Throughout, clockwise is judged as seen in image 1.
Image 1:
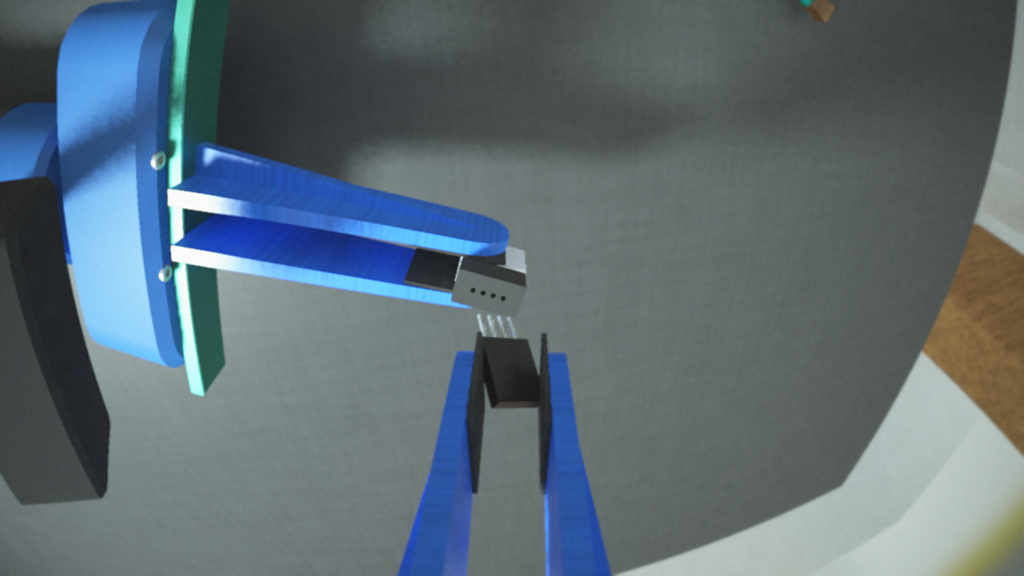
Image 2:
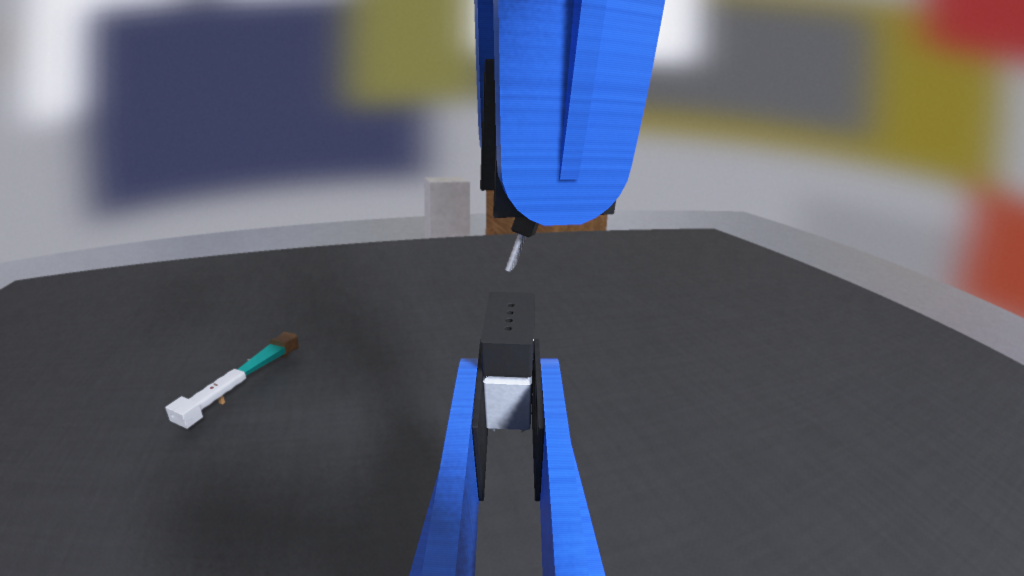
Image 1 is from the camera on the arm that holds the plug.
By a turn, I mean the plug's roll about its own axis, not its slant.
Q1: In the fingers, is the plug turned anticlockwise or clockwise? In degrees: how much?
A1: clockwise, 27°
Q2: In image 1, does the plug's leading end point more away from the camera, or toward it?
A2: away
